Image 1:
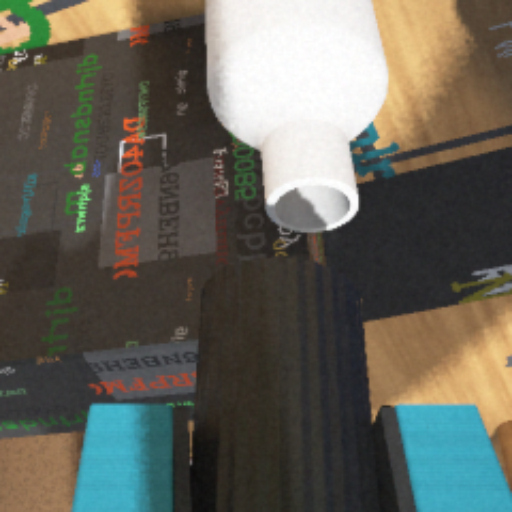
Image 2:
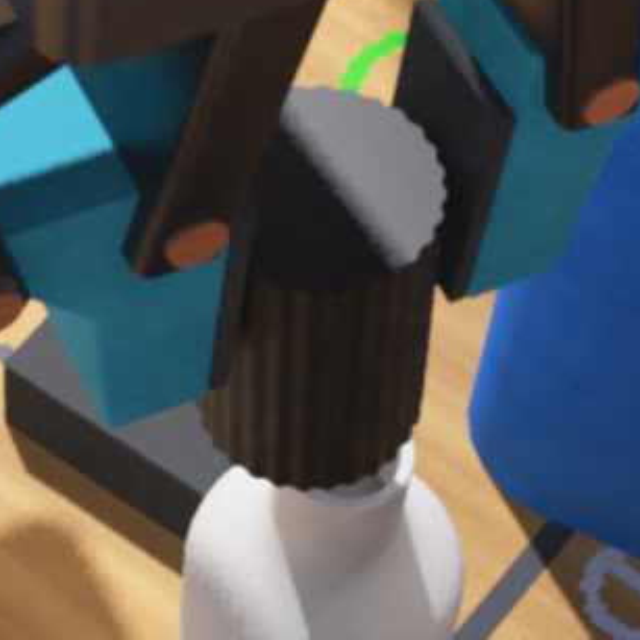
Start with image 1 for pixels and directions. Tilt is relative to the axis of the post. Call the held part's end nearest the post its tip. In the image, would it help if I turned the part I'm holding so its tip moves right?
No
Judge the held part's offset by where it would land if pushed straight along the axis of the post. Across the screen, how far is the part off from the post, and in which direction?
5.2 mm to the left
